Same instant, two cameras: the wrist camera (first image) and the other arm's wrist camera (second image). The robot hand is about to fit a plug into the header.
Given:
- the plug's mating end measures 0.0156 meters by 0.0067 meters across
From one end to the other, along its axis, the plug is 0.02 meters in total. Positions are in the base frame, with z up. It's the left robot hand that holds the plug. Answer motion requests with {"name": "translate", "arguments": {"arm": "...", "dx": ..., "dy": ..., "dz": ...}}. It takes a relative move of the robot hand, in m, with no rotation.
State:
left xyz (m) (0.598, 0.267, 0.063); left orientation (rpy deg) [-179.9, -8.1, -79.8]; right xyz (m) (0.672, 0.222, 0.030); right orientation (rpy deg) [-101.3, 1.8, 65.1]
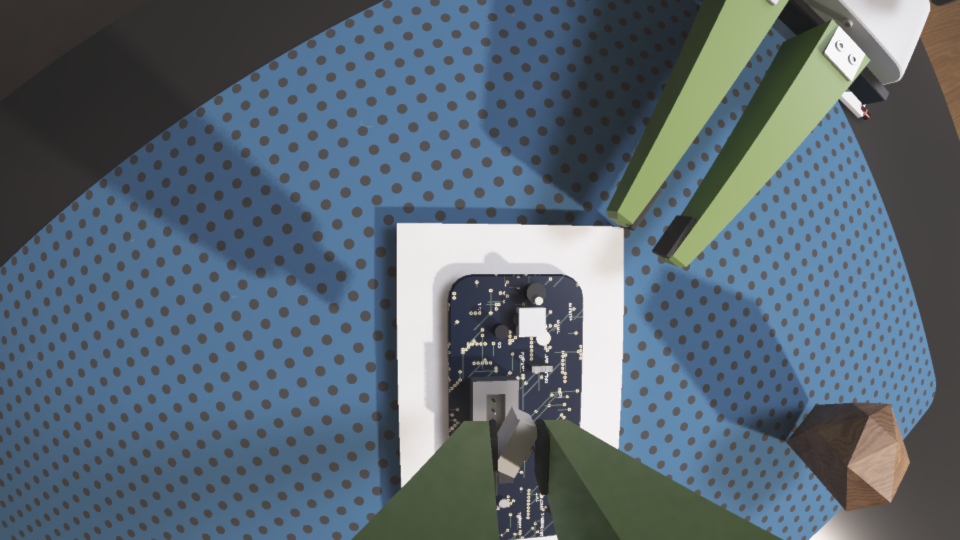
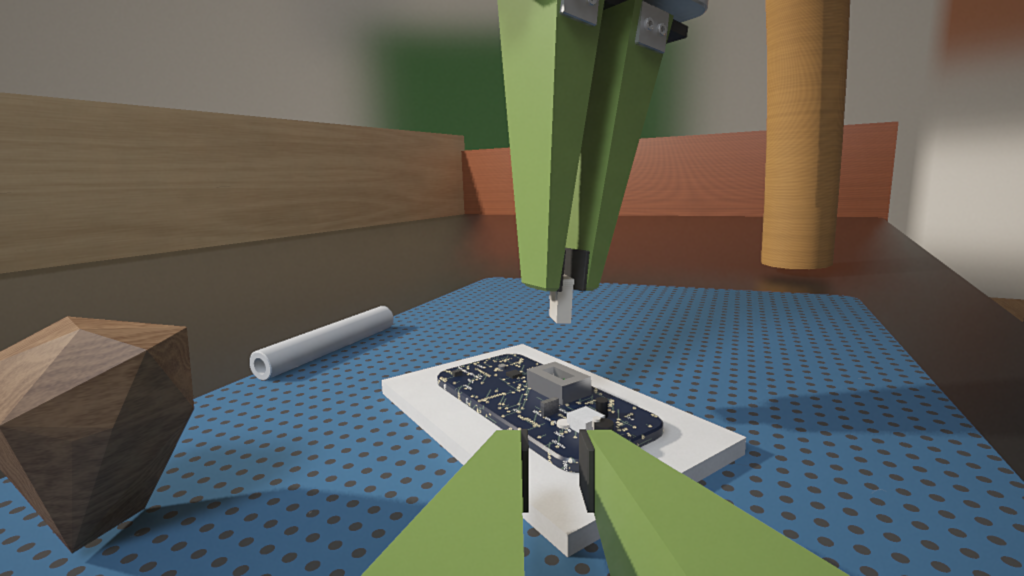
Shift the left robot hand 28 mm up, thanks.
{"name": "translate", "arguments": {"arm": "left", "dx": 0.000, "dy": 0.000, "dz": 0.028}}
